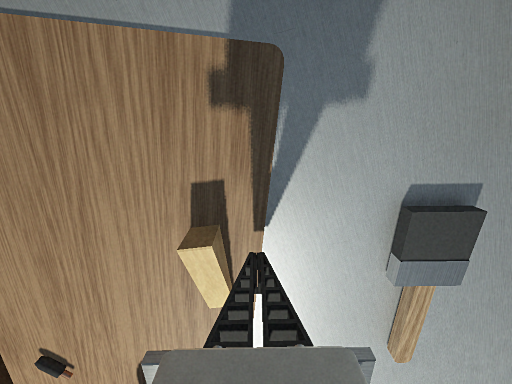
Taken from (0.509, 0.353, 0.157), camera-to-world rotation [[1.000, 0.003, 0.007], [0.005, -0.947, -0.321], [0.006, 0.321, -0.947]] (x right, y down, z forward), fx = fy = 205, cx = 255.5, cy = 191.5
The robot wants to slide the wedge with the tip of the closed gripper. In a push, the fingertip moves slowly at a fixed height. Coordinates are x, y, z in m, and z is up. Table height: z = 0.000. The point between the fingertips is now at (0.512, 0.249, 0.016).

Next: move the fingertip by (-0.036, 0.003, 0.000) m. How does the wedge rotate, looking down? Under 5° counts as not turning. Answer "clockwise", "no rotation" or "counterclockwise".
counterclockwise
